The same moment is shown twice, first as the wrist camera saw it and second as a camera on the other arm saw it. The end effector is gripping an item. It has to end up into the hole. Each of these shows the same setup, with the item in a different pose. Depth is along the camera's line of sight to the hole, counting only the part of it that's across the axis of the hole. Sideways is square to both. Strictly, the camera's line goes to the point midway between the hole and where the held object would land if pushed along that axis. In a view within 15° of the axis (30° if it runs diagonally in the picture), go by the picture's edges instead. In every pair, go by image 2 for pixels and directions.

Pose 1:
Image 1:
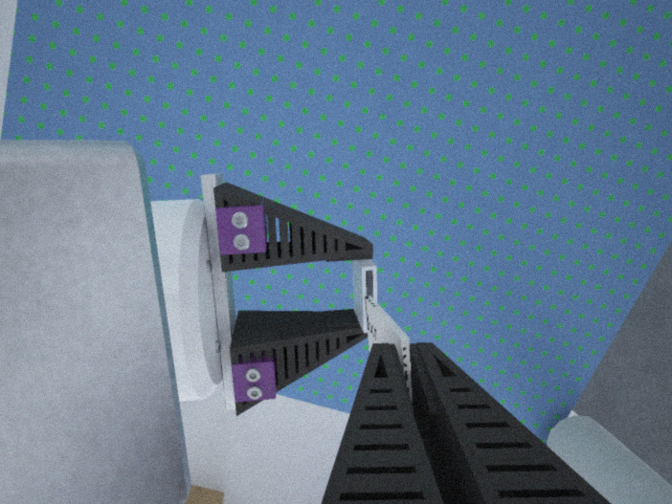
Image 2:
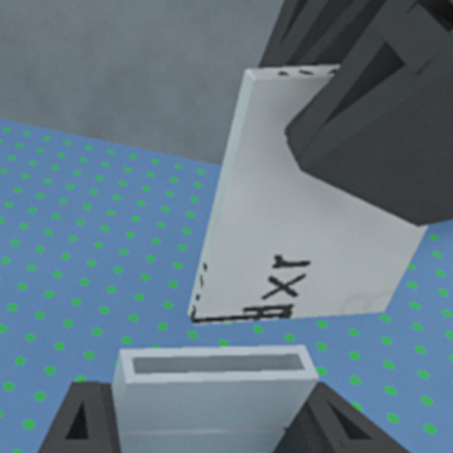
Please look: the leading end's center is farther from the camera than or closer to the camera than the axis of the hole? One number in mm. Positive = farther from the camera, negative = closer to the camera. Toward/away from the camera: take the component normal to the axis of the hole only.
-0.8
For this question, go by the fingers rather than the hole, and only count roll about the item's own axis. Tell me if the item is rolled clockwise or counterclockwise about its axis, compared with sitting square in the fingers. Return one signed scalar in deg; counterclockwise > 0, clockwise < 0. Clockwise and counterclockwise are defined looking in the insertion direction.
7
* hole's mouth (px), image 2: (217, 363)
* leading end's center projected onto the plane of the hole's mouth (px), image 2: (250, 383)
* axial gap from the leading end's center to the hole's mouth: 15.9 mm

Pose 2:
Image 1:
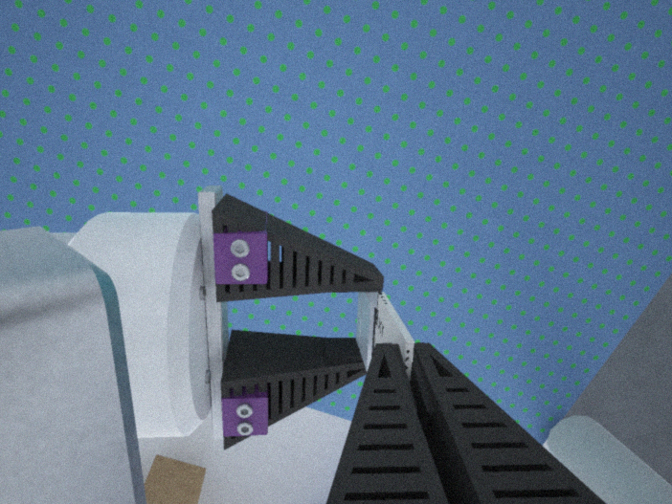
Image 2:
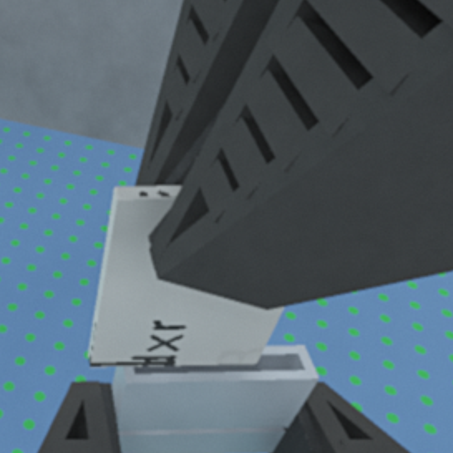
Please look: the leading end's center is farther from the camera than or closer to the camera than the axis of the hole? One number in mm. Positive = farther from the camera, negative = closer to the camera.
-3.3
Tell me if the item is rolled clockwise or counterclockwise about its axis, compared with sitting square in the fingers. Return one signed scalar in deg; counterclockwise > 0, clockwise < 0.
0
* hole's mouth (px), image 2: (217, 363)
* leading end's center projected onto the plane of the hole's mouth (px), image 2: (170, 364)
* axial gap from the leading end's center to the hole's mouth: 1.0 mm
